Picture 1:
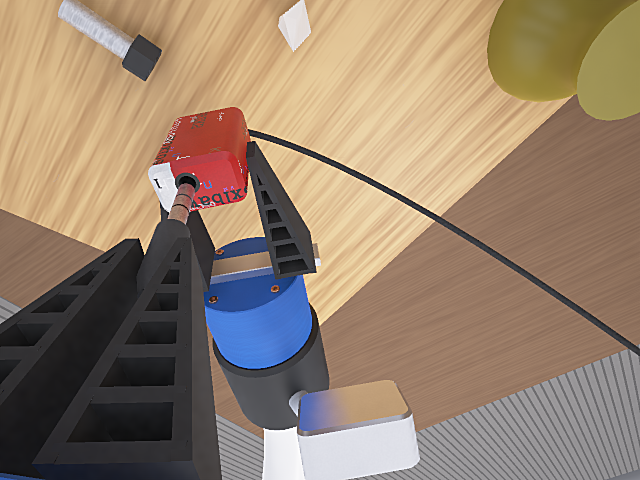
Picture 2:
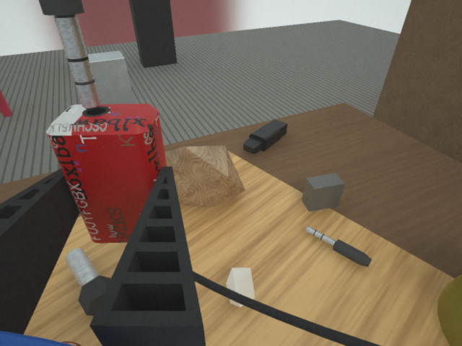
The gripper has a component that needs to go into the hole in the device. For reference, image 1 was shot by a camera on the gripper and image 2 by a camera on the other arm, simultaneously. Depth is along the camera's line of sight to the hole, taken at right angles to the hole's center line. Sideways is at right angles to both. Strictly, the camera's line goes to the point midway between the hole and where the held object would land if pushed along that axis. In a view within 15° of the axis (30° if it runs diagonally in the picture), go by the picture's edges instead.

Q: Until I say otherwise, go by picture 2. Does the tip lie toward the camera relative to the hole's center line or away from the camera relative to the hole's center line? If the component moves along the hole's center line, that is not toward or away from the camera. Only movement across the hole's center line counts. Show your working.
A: Picture 2: tip at (92, 107), hole at (96, 111)
Picture 1: tip at (187, 189), hole at (187, 183)
Let g be the gap along the axis, d the offset away from picture 2's camera, and s the offset to the right in picture 2
s ≈ -0.9 mm
In picture 2 it looks 1.7 mm out along the axis: 0.93 g + 0.36 d = 1.7
In picture 1 it looks 0.6 mm across the axis (right is positive): -0.87 d + 0.49 s = 0.6
Solving: g = 2.3 mm, d = -1.2 mm
Answer: Toward

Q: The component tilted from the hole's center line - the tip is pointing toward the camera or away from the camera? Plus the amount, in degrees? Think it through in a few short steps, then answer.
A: If it were straight, the component would be seen about 70° from end-on
It's seen about 70° from end-on
Its tail end leans 70 - 70 = 0°
Answer: 0°
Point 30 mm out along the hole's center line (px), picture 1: (173, 225)
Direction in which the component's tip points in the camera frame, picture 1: [-0.11, -0.59, 0.80]
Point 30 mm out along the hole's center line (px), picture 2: (69, 20)
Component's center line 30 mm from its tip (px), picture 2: (64, 13)
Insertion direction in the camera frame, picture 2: [0.00, 0.81, 0.58]
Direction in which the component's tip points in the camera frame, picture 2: [0.00, 0.81, 0.58]
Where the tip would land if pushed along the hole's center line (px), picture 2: (94, 112)
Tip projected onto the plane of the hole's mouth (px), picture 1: (188, 186)

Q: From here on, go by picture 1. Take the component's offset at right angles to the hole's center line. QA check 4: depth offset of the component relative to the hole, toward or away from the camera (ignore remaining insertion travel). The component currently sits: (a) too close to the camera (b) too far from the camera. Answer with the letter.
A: b

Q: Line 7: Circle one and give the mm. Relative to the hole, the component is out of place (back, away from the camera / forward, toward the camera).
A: Back, away from the camera, 1.3 mm
